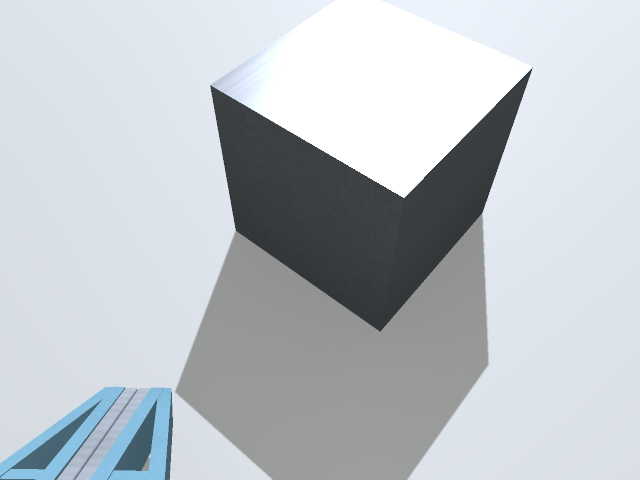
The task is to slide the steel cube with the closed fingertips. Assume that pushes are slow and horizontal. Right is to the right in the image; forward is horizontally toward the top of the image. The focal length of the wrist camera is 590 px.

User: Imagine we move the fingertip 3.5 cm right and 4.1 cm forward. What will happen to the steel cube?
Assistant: It slides along with almost no turn.

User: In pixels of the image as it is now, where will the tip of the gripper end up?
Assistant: (319, 238)

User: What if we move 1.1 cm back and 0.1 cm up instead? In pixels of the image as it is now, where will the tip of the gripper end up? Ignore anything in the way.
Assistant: (126, 458)
